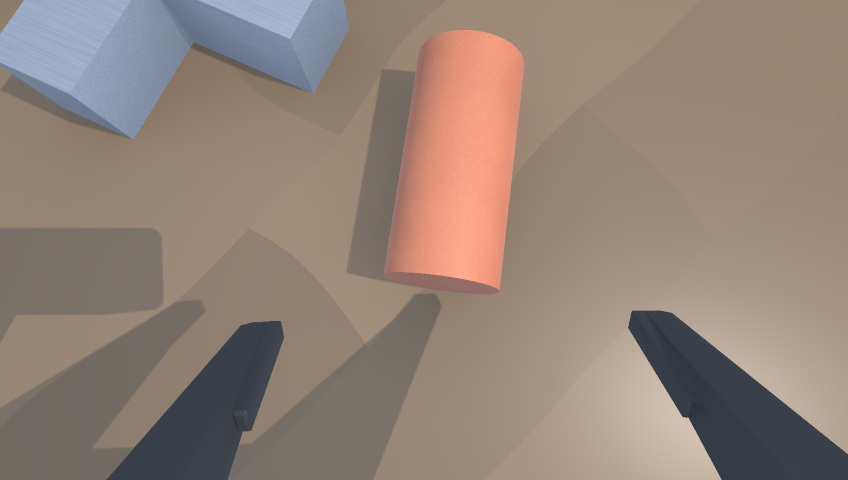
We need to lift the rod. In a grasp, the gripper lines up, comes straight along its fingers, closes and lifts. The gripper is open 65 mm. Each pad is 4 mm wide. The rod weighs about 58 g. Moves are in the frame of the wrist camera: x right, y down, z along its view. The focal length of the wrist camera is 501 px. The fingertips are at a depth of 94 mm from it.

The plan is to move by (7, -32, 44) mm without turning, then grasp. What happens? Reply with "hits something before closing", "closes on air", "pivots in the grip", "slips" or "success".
slips

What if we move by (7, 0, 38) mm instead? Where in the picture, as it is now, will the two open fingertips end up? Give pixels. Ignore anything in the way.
(350, 301) and (595, 294)

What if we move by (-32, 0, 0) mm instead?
(111, 328) and (458, 318)
